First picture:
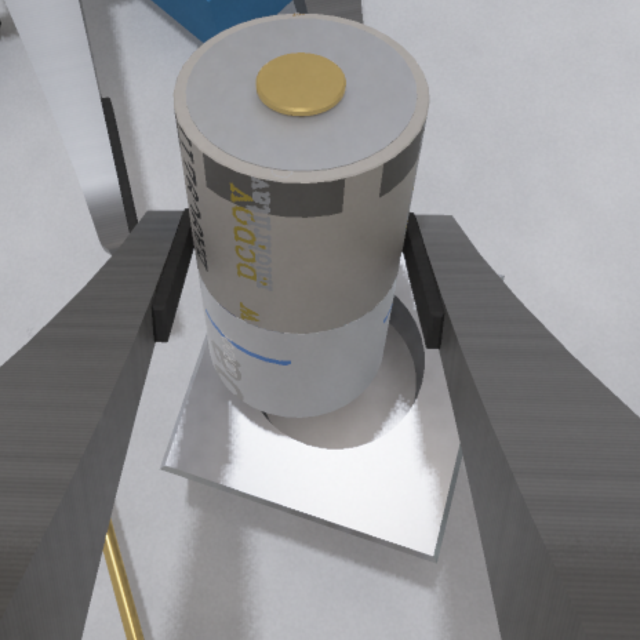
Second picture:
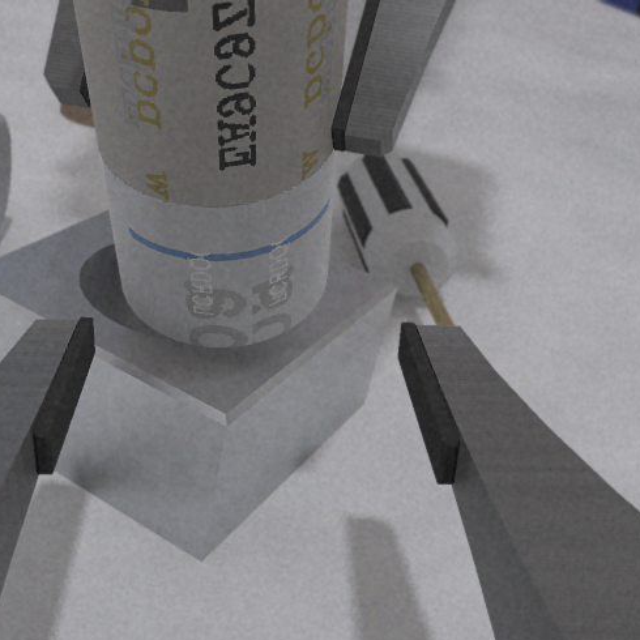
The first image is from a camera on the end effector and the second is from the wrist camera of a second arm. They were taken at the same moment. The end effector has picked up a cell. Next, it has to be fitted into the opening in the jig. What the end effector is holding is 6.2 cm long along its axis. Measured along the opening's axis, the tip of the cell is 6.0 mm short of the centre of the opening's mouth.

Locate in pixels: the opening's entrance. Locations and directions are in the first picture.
[333, 357]
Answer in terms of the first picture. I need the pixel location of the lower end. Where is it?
[296, 338]
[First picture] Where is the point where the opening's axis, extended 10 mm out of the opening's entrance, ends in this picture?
[331, 346]
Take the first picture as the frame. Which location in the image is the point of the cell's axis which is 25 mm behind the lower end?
[297, 258]
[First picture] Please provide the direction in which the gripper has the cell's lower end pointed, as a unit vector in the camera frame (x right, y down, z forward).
[0.03, 0.63, 0.78]
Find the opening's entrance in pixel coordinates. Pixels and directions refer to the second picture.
[184, 285]
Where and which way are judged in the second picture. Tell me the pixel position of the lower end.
[223, 270]
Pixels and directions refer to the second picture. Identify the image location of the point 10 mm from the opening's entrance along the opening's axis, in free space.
[191, 231]
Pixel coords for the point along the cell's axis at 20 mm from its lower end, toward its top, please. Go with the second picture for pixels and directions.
[219, 171]
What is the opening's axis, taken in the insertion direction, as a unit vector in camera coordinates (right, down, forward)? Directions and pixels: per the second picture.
[-0.13, 0.82, 0.55]
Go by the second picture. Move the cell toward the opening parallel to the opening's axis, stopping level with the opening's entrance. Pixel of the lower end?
[218, 302]
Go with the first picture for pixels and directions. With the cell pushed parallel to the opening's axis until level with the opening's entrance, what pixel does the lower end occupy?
[298, 345]
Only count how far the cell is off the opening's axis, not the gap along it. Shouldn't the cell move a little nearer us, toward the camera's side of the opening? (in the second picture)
No
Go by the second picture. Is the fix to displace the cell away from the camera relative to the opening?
Yes
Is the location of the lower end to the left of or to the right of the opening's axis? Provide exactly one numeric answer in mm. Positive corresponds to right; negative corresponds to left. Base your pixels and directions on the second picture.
+6.0
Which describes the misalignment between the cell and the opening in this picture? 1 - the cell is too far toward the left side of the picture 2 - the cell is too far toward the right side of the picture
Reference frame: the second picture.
2
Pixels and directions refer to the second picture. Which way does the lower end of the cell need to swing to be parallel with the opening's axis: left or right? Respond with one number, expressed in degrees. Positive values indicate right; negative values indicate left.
-9
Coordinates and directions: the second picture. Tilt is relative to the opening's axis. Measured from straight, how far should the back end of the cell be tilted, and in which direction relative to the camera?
18°, away from the camera
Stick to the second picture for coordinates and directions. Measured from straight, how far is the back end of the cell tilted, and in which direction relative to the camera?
18°, toward the camera
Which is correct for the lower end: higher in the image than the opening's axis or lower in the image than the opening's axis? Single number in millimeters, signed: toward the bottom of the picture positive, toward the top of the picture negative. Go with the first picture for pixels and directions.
-2.5
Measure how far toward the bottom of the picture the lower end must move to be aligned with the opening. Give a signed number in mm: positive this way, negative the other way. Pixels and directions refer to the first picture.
+2.5
